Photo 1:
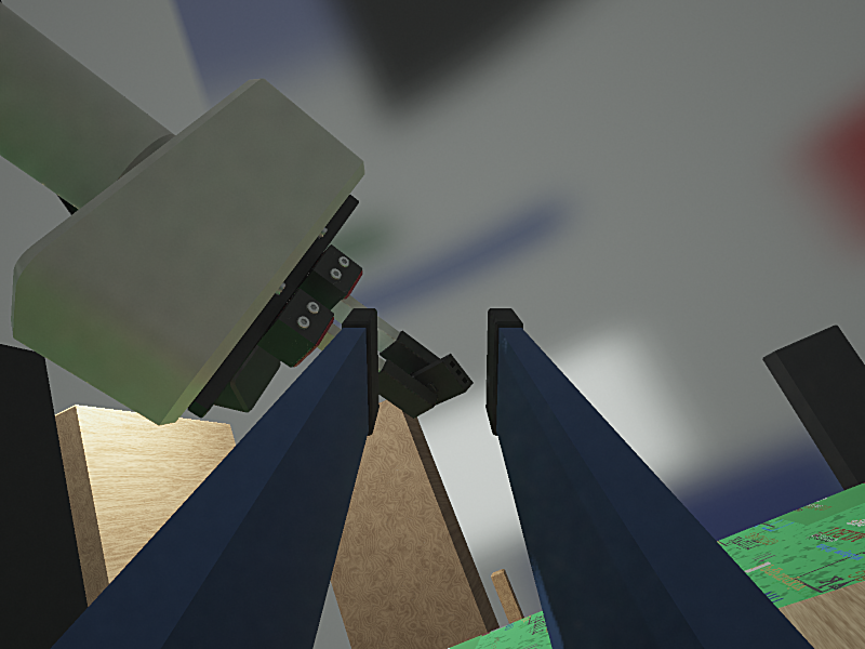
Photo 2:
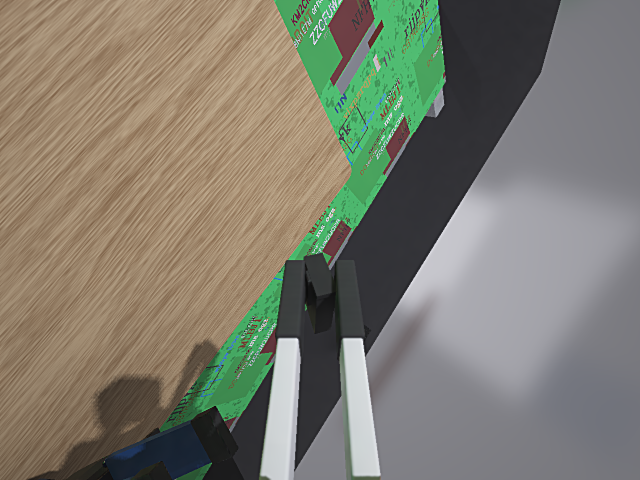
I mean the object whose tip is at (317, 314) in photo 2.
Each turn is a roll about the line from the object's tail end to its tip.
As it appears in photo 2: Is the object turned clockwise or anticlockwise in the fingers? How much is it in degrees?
17° anticlockwise
